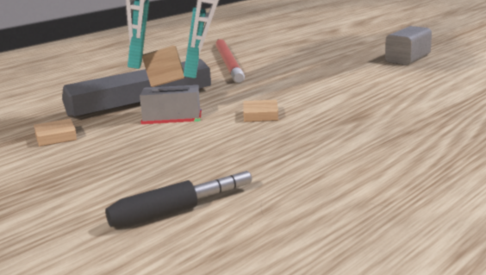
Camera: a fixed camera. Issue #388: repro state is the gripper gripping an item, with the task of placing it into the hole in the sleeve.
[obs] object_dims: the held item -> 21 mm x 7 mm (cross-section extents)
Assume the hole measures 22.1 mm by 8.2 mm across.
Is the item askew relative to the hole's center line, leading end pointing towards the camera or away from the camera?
Towards
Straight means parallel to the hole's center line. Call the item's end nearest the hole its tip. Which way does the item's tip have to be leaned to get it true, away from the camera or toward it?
Away
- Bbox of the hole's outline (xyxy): [151, 87, 188, 92]
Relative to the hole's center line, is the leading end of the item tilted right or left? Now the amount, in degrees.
Right, 12°
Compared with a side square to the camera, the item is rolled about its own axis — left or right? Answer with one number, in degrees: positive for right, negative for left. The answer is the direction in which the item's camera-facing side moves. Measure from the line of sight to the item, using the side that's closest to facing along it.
-7
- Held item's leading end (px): (168, 82)
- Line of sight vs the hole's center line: 77°
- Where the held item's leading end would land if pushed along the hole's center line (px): (169, 91)
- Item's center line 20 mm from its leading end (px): (158, 50)
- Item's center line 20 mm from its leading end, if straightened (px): (165, 50)
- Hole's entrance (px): (169, 90)
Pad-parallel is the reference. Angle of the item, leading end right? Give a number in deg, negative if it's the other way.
26
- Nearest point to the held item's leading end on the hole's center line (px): (169, 81)
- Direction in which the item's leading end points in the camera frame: [0.28, 0.95, 0.14]
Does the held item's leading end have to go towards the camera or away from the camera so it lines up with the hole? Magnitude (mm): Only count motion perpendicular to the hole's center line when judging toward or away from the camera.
Hard to tell from this view: somewhere between 1.0 mm away and 13.0 mm away. I'd look again from closer, or from another side.
